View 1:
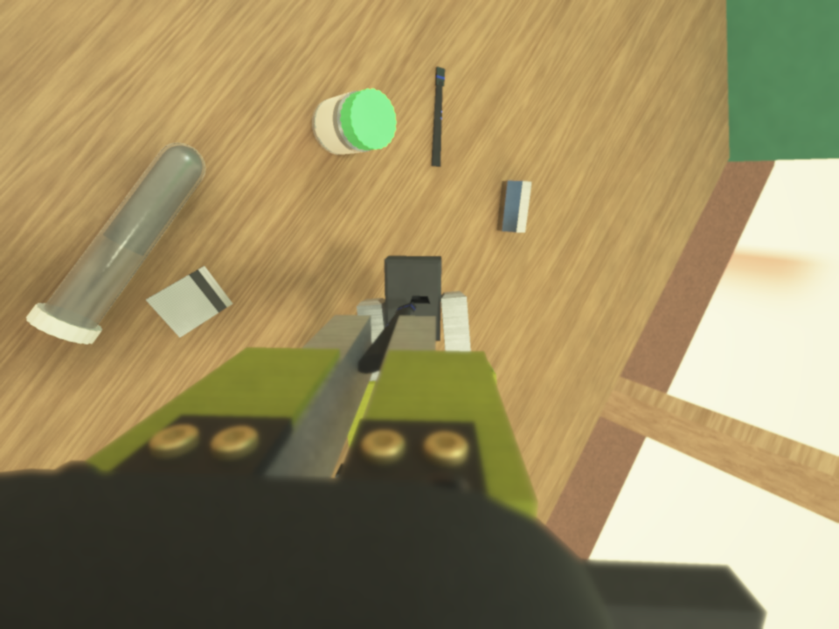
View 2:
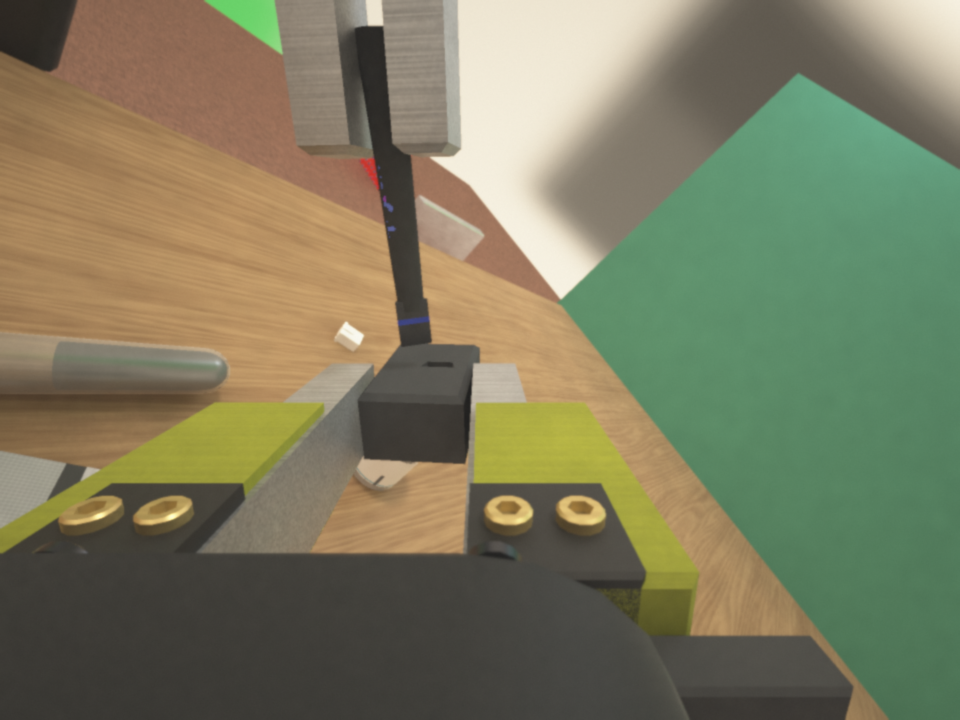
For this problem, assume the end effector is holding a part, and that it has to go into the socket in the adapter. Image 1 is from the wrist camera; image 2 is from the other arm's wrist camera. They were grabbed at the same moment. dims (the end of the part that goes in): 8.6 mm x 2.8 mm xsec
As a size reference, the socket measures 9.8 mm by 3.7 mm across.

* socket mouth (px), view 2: x=438, y=364
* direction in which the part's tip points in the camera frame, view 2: [0.07, 0.93, 0.35]
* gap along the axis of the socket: 6.8 mm
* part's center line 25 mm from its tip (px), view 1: x=398, y=320
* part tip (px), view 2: x=416, y=343

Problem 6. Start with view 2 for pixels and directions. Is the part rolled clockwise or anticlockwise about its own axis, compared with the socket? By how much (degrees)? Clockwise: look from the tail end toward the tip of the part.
21° anticlockwise

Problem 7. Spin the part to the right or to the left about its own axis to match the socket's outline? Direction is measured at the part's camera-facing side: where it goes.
left
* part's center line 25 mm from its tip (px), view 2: x=404, y=251

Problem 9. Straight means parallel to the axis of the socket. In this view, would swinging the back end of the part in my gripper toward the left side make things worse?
Yes
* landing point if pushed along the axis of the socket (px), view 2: x=417, y=366
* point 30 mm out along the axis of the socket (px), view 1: x=417, y=316
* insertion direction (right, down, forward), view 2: [0.01, 0.93, 0.37]

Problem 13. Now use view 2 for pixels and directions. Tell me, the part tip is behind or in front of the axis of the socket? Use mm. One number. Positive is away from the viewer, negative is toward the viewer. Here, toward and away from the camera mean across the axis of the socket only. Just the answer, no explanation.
-0.5
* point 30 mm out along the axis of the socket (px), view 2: x=433, y=257

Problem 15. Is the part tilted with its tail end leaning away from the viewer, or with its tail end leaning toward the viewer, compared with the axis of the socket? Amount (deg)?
2° away
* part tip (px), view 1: x=407, y=306
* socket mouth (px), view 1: x=420, y=299
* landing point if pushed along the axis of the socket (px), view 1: x=408, y=303

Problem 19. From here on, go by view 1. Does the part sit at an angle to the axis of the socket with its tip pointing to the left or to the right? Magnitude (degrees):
3° right

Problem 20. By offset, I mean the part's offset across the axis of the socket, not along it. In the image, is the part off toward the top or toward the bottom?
Bottom

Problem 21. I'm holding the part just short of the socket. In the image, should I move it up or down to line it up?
up
